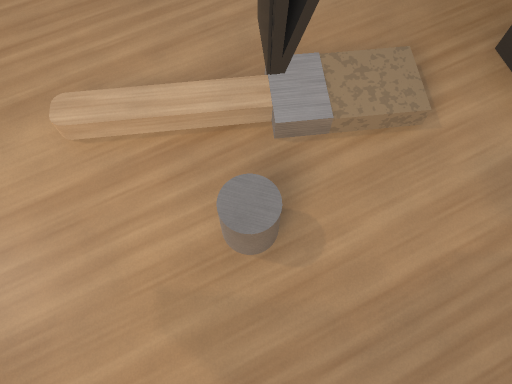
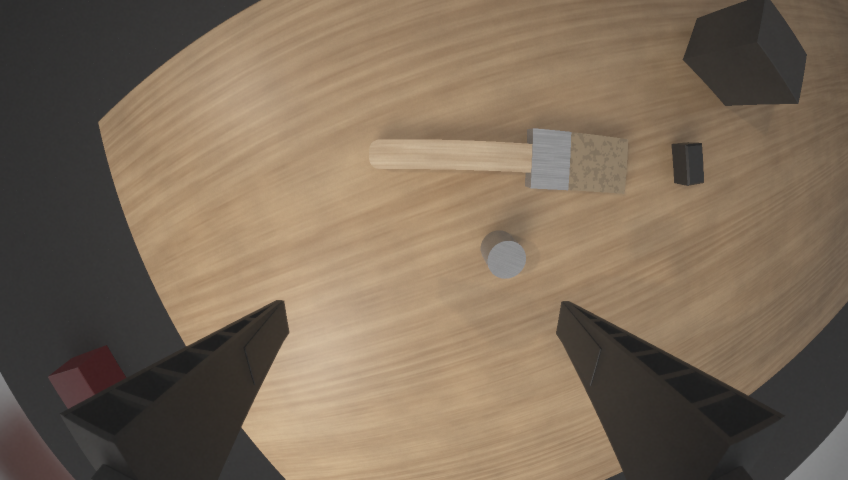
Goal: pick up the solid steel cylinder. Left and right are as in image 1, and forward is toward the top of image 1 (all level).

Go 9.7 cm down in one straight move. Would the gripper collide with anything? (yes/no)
yes
